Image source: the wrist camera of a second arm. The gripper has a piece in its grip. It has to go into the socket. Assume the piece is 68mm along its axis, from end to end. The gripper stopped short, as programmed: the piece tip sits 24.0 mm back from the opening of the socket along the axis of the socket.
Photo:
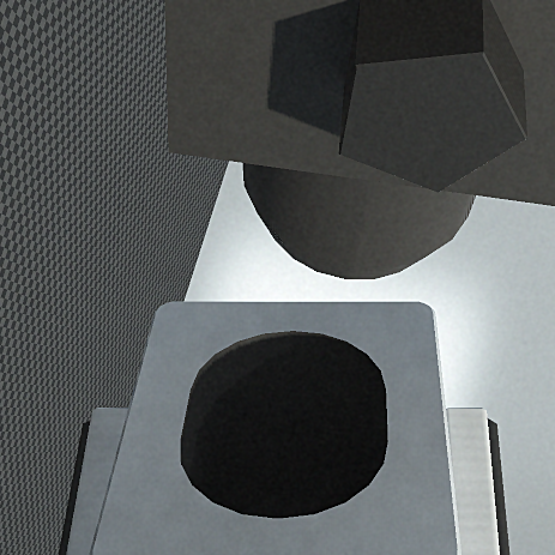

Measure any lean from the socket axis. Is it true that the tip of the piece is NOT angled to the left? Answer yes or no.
no
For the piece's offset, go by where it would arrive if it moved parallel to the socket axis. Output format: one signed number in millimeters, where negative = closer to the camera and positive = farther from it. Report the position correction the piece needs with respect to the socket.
-8.4
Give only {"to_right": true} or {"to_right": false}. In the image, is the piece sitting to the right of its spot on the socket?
{"to_right": true}
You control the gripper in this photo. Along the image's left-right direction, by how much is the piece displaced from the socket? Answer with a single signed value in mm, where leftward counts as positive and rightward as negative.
-7.8 mm
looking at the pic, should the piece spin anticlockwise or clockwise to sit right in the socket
anticlockwise
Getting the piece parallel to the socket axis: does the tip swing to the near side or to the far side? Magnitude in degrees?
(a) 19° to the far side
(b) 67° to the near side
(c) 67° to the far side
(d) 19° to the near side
d
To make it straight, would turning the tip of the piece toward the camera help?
Yes
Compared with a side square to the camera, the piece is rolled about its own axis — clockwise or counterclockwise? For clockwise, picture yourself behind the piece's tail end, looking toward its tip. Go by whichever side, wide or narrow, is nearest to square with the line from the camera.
counterclockwise
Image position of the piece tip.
(352, 185)
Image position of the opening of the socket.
(286, 414)
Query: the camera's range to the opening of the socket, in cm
11.0 cm
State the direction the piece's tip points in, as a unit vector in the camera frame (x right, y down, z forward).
[-0.14, 0.52, 0.84]
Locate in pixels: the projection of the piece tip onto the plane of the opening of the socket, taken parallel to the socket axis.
(352, 364)
